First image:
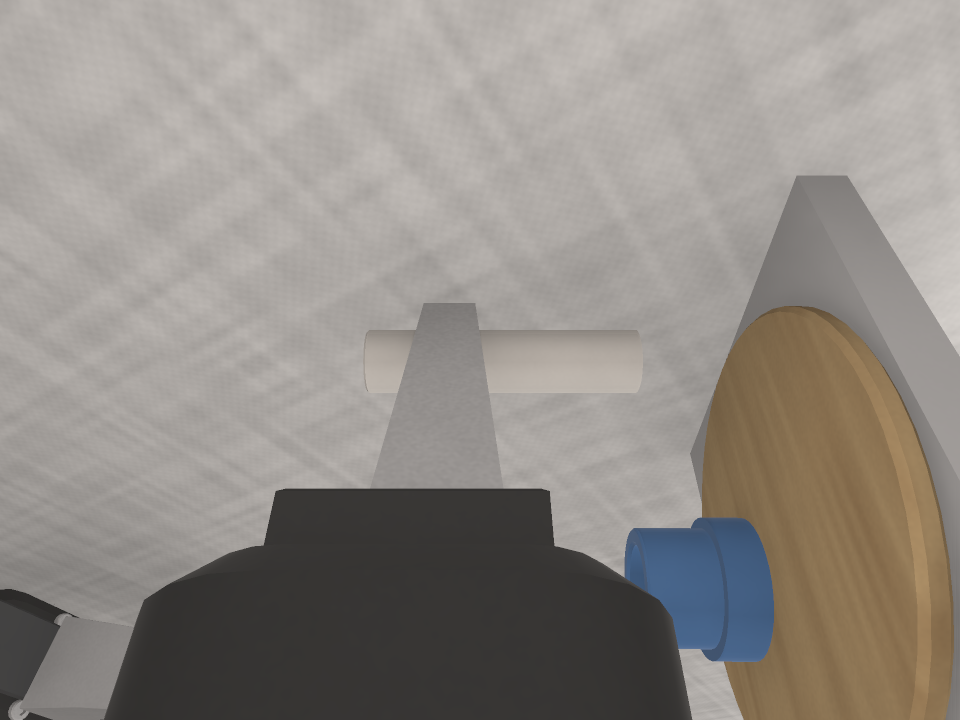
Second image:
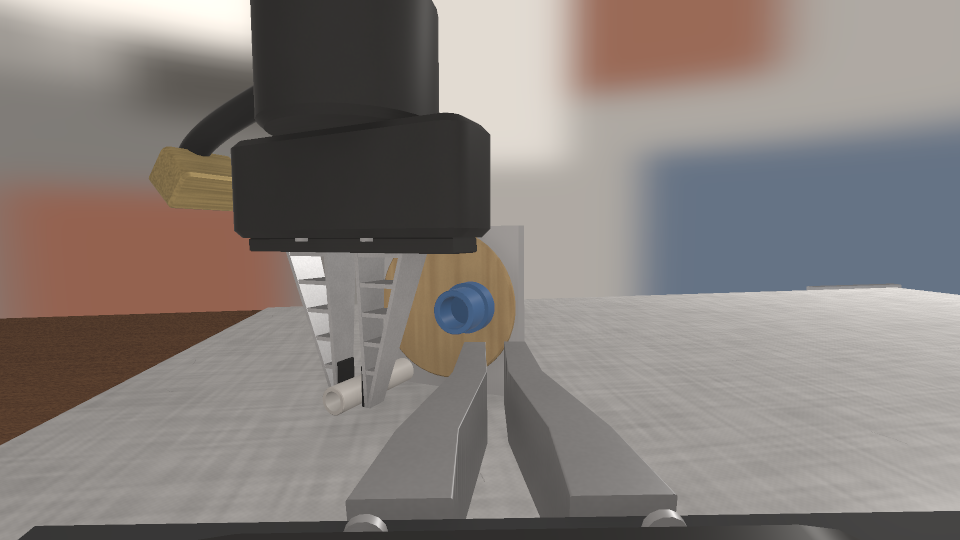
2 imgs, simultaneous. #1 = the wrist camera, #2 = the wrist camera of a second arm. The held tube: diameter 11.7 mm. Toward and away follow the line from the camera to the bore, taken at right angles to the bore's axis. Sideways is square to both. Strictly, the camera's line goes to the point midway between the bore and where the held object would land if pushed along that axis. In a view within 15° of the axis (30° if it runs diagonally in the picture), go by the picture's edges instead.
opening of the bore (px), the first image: (635, 586)
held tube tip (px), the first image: (635, 361)
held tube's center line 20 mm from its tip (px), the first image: (527, 361)
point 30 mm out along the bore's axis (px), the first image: (474, 585)
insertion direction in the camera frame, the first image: [1.00, 0.00, -0.02]
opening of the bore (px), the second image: (453, 312)
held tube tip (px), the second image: (403, 369)
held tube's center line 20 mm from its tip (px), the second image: (378, 380)
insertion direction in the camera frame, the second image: [0.42, -0.08, 0.90]
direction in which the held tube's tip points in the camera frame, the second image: [0.43, -0.07, 0.90]
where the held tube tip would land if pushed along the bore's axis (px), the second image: (404, 369)
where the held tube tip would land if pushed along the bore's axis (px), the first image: (636, 361)
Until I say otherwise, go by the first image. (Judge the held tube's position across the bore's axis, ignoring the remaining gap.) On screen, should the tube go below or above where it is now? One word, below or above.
below
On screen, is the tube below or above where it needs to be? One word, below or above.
above
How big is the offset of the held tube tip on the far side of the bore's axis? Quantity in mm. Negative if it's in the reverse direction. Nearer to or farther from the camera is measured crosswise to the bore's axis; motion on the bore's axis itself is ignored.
-7.0
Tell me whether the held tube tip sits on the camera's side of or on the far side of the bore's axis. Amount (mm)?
7.0 mm to the camera's side
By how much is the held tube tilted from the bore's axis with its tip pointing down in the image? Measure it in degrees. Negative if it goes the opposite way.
0
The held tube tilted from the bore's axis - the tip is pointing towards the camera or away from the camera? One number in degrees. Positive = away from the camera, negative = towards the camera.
1
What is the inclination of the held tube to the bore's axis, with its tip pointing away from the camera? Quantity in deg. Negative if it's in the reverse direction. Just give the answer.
1
